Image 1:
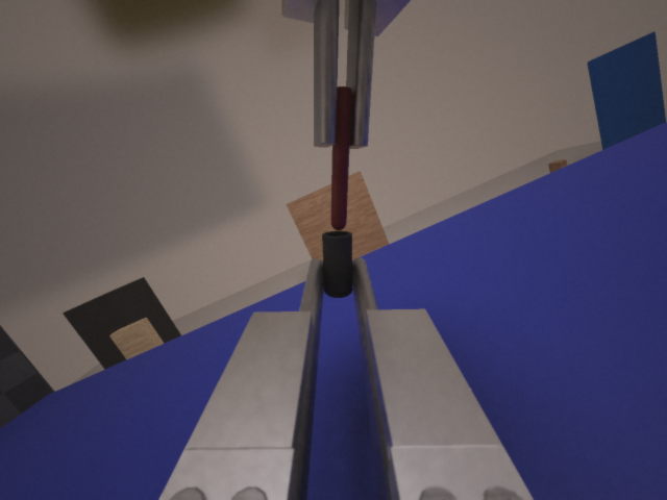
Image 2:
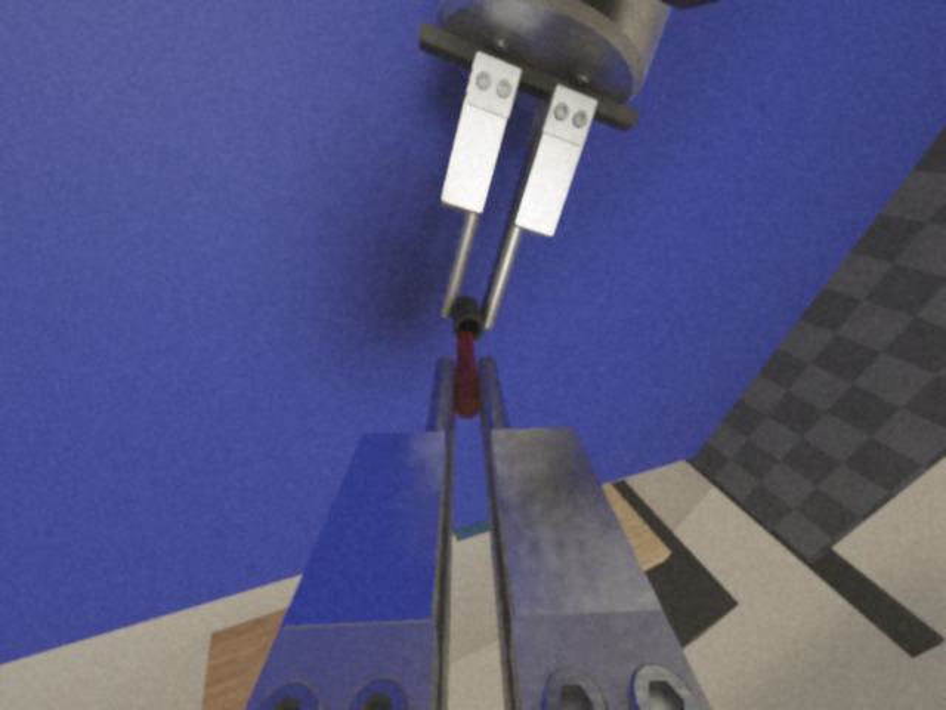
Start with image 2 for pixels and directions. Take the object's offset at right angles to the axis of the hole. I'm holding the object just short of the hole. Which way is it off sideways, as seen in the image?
Left.
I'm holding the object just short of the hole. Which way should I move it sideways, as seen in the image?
Right.
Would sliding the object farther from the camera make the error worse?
Yes
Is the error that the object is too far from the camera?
Yes
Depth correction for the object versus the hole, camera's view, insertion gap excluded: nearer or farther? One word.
nearer
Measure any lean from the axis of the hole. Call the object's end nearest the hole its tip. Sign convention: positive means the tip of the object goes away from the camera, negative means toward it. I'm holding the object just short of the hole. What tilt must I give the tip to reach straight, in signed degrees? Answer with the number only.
-2
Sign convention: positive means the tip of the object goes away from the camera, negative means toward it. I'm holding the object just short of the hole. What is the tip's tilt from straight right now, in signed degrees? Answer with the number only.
2
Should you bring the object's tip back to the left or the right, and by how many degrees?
The left, 2°
